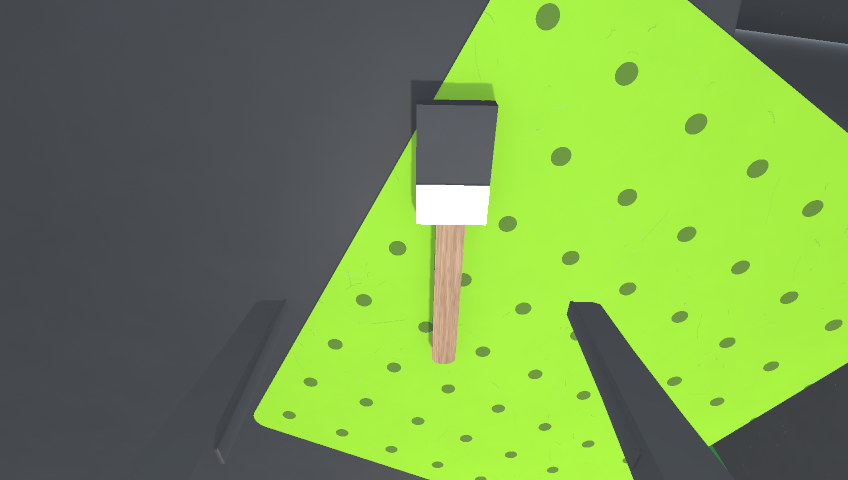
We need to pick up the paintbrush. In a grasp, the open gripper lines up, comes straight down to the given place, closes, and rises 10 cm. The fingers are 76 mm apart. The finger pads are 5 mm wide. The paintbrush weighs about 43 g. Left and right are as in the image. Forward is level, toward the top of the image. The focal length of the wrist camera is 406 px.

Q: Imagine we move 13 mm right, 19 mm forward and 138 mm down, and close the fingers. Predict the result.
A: It's held firmly, and lifts cleanly.

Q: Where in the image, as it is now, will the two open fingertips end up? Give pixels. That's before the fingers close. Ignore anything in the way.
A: [382, 107] and [524, 107]

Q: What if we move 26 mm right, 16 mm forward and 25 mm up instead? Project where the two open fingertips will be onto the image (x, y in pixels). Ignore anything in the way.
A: [366, 326] and [751, 328]

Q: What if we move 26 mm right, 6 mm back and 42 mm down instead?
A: [394, 242] and [601, 243]

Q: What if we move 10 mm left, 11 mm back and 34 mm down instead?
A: [292, 265] and [505, 266]

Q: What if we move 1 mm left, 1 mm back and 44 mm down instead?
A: [322, 228] and [531, 229]

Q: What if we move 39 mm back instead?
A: [309, 398] and [545, 400]

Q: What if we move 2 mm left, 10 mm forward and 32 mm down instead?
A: [306, 216] and [540, 217]

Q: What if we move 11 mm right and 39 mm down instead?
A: [351, 232] and [567, 233]

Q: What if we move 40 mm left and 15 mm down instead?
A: [170, 271] and [420, 273]
